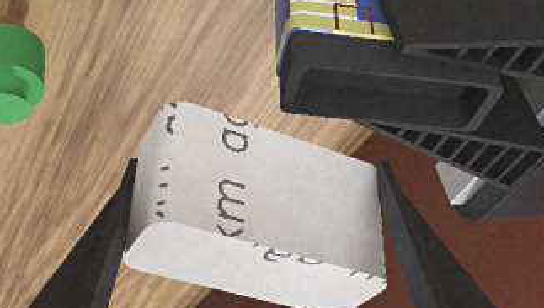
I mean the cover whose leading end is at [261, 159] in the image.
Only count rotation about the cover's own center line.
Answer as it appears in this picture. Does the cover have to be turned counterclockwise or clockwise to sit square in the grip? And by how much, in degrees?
Counterclockwise, 26°
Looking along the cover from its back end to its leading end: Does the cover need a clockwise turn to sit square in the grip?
No
